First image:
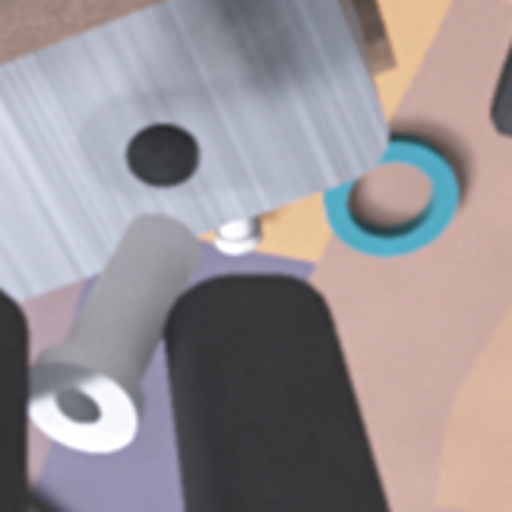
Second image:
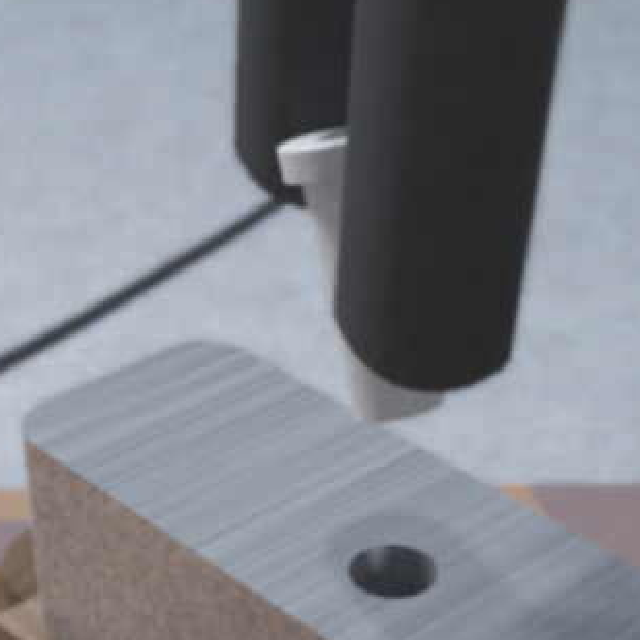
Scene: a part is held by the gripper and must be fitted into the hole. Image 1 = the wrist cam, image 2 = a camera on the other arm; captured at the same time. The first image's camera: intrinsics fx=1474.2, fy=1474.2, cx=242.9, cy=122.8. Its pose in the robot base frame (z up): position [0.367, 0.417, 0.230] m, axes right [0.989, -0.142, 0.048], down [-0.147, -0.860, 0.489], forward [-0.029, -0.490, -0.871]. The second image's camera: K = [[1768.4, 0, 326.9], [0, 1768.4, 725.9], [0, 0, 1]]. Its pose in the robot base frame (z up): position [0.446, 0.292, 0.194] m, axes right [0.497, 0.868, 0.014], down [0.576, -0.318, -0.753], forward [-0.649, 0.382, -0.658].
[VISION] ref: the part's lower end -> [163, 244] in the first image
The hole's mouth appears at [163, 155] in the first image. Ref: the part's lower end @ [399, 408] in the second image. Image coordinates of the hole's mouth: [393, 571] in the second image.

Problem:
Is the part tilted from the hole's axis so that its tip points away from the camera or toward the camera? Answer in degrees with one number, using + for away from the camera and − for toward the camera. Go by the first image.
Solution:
-7
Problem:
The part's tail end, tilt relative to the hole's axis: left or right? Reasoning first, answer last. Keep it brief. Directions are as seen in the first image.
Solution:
Tip at [163, 244]
10 mm back along its center line: [120, 327]
If it were straight, that would be at [163, 318]
The difference has a component of 43.2 px left
At about 13.24 px/mm, that's 43.2 / 13.24 = 3.3 mm
Its tail end leans asin(3.3 / 10) = 19° that way, so its tip points right
Answer: Left
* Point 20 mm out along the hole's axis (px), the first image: [163, 286]
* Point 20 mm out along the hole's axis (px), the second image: [404, 329]
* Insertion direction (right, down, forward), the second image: [-0.01, 0.75, 0.66]
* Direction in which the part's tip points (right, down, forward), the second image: [0.21, 0.88, 0.42]
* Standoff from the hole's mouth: 14.0 mm
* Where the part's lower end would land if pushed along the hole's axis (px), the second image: [391, 571]
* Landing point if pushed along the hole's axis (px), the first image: [163, 156]
